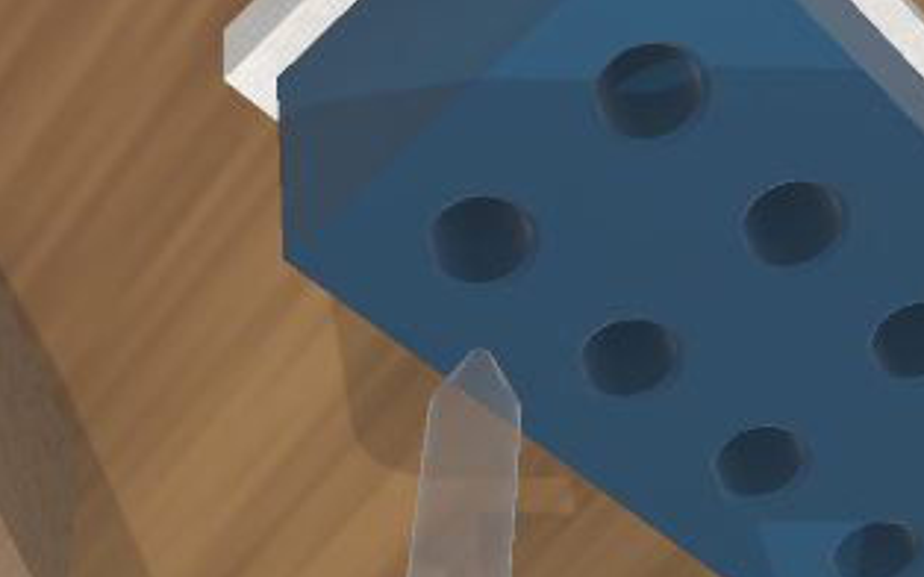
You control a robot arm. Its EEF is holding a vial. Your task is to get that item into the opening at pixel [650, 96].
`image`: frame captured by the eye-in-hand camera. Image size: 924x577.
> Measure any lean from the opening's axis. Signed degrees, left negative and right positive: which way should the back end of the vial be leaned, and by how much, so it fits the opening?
+11°
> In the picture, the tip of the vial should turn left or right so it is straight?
left
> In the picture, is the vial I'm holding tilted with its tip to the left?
No
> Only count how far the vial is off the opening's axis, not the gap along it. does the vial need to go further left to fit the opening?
no
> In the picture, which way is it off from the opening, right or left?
left
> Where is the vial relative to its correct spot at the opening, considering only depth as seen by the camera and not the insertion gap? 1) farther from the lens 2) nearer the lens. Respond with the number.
1
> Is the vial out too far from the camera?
Yes
